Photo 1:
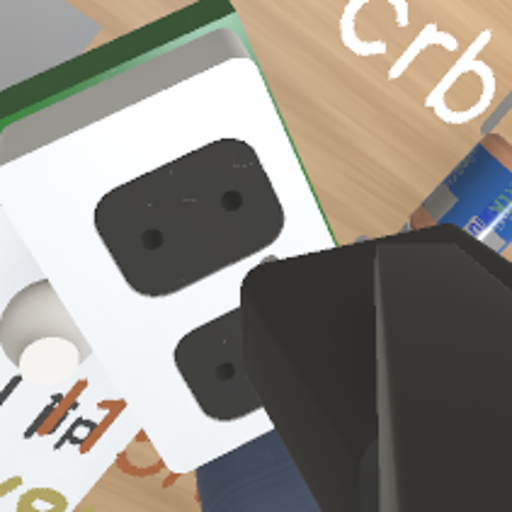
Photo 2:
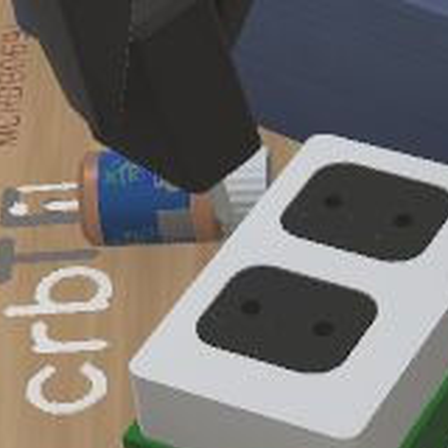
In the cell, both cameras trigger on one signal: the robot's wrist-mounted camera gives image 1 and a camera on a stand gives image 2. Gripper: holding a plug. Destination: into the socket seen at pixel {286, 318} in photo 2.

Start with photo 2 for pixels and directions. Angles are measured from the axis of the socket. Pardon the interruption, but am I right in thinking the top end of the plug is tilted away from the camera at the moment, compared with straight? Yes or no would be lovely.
Yes

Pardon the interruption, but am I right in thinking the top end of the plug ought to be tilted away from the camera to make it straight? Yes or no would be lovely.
No

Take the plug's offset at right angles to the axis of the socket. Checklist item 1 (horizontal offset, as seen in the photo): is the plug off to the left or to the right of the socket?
Left

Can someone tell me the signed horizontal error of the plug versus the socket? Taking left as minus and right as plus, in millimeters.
-16 mm

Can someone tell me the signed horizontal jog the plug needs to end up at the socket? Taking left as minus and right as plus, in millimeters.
+16 mm

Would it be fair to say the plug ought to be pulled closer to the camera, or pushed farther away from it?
pulled

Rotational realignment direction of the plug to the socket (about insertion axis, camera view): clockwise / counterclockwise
counterclockwise

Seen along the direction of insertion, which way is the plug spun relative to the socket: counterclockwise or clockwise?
It's spun clockwise.

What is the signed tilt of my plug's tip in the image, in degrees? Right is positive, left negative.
11°

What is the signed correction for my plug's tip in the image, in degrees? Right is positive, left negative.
-11°

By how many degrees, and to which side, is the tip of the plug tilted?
11° to the right
